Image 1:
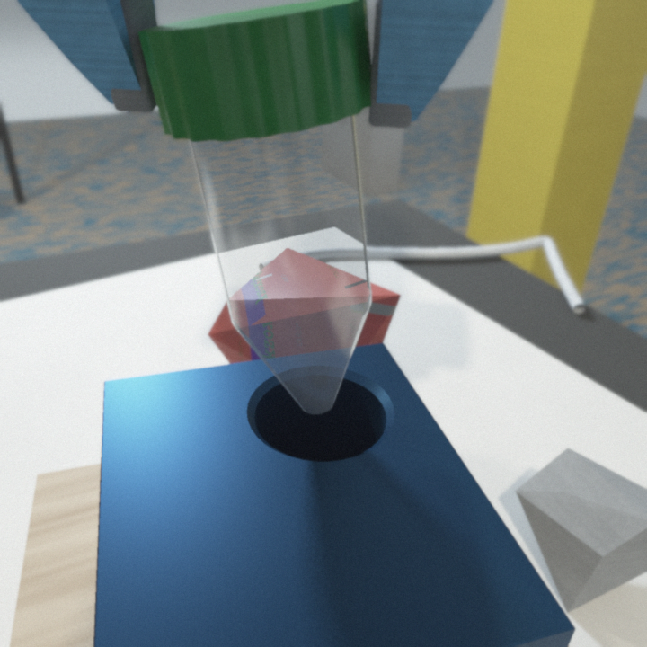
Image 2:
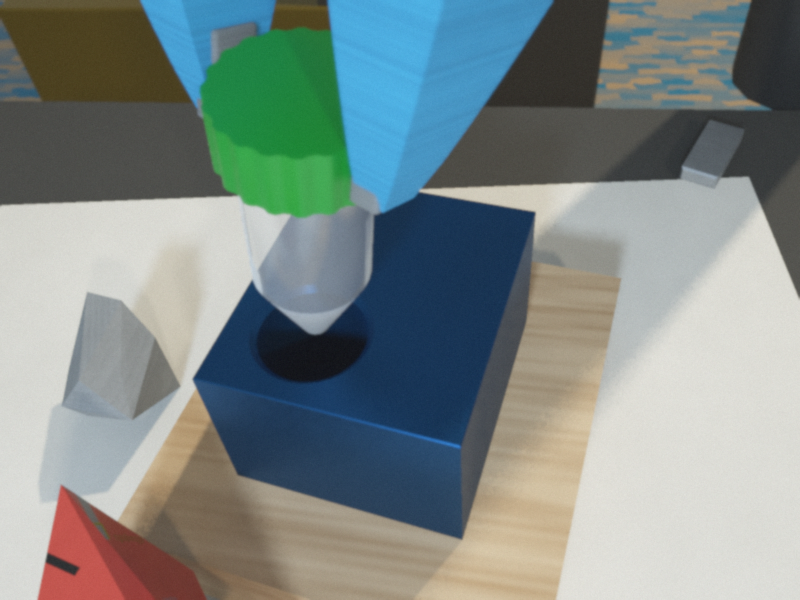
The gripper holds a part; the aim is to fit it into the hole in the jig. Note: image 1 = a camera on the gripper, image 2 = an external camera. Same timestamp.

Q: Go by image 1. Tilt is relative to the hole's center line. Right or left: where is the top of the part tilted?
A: left
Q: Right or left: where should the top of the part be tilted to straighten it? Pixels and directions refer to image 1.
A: right
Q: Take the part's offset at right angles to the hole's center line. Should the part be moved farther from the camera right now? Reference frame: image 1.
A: Yes
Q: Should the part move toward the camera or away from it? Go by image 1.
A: away
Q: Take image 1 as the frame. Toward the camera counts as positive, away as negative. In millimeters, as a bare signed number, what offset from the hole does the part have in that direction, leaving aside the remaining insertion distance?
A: 1.5
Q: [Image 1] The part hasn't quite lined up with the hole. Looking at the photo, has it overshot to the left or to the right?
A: It has overshot to the left.
